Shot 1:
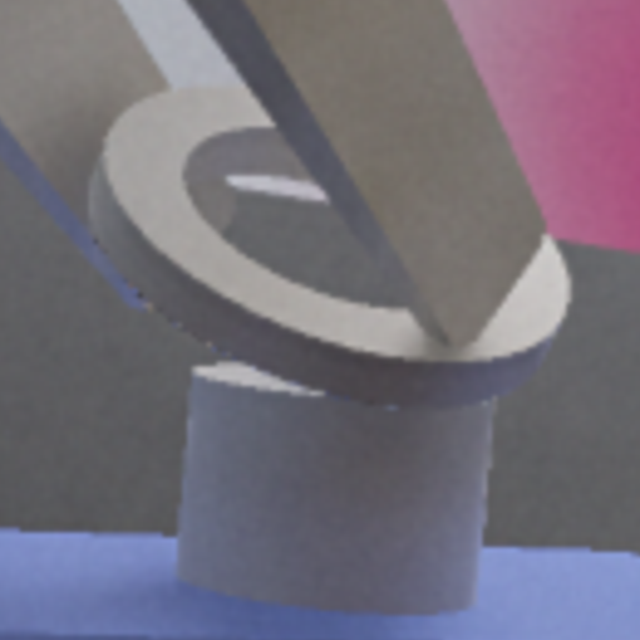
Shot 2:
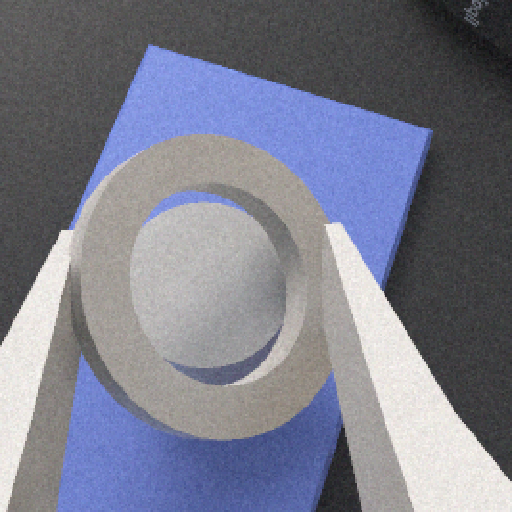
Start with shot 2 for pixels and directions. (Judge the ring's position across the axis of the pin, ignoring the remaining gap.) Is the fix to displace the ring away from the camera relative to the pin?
Yes

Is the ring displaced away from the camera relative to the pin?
No

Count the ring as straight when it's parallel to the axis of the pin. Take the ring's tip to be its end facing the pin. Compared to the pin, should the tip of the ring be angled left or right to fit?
Right.

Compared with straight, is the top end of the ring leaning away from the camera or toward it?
Toward

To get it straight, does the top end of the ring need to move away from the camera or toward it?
Away
